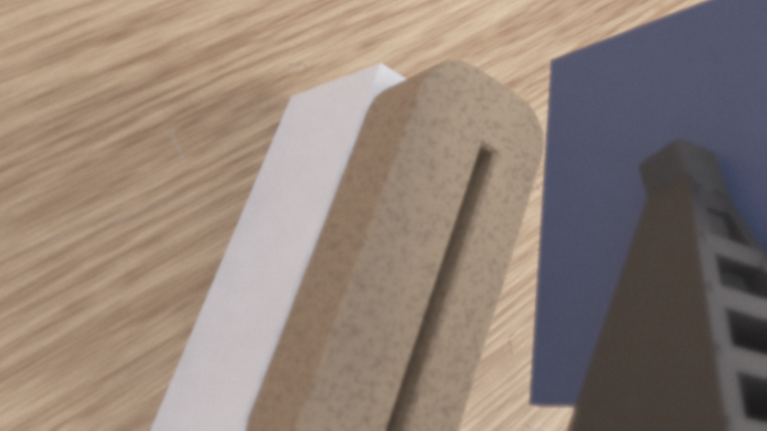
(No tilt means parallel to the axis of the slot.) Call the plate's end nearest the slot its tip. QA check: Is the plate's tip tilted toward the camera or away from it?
The tip is tilted 7.2° toward the camera.

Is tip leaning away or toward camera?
toward

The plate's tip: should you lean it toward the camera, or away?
away

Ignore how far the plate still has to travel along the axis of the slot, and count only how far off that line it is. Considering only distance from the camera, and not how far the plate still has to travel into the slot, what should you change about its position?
Move it closer to the camera

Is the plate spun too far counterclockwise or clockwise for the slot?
Counterclockwise

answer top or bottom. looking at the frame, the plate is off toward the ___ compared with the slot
top

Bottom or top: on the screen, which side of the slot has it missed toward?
top

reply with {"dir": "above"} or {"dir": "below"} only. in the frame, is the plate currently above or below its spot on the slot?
{"dir": "above"}
